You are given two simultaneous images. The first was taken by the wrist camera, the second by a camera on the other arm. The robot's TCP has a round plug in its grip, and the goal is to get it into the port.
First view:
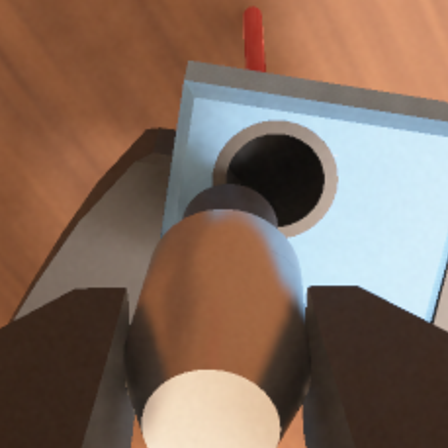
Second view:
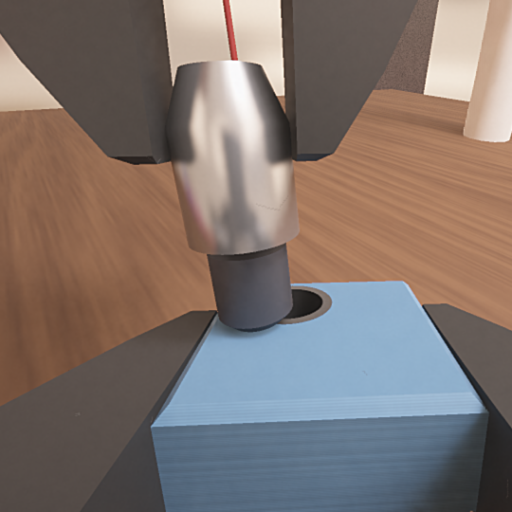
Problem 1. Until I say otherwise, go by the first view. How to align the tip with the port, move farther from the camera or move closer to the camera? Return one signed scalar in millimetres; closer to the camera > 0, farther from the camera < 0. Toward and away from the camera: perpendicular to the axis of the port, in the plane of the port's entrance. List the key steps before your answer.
The first view: tip at (230, 222), port at (275, 181)
The second view: tip at (257, 317), port at (289, 302)
Let g be the gap along the axis, d the offset away from the first view's camera, and s the offset to the right in the first view
s ≈ -6.1 mm
In the first view it looks 3.6 mm out along the axis: 0.33 g + 0.94 d + 0.1 s = 3.6
In the second view it looks -2.0 mm out along the axis: 0.9 g - 0.42 d + 0.09 s = -2.0
Solving: g = 0.4 mm, d = 4.3 mm
Answer: 4.3
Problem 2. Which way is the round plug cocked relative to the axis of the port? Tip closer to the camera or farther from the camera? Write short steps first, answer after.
If it were straight, the round plug would be seen about 22° from end-on
It's seen about 25° from end-on
Its back end leans 25 - 22 = 3° farther from the camera, so its tip points closer to the camera
Answer: closer
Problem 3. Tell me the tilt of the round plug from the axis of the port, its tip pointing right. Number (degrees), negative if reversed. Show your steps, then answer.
Tip at (230, 222)
30 mm back along its center line: (215, 375)
If it were straight, that would be at (237, 361)
The difference has a component of 23.7 px left
At about 12.08 px/mm, that's 23.7 / 12.08 = 2.0 mm
Its back end leans asin(2.0 / 30) = 4° that way, so its tip points right
Answer: 4
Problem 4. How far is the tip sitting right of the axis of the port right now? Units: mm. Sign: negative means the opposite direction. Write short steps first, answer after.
Tip at (230, 222), port at (275, 181)
Gap along the axis ≈ 0.5 mm
Pushed straight in, it lands at (229, 221)
Its miss has a component of 50.3 px left
Scale that way ≈ 8.18 px/mm
Offset = 50.3 / 8.18 = 6.1 mm
Answer: -6.1
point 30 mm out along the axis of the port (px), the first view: (304, 301)
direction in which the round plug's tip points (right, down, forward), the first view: [0.05, -0.32, 0.95]
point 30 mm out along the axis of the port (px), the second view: (280, 125)
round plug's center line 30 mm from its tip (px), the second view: (228, 120)
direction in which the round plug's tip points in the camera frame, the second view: [0.06, 0.95, 0.32]
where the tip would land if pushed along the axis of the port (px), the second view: (257, 320)
